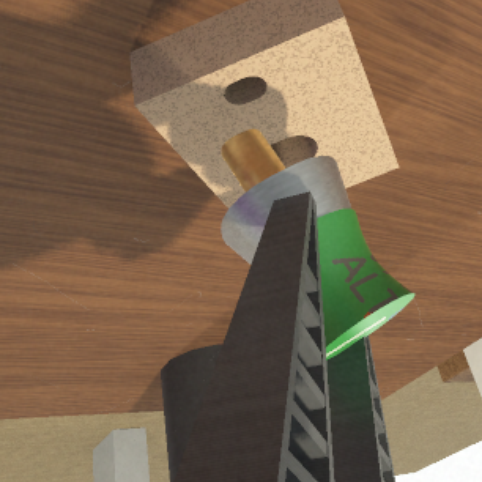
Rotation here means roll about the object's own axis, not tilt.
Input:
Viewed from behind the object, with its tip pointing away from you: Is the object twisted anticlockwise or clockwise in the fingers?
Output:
Clockwise
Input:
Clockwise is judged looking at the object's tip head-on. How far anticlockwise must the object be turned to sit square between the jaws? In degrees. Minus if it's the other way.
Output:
-10.7
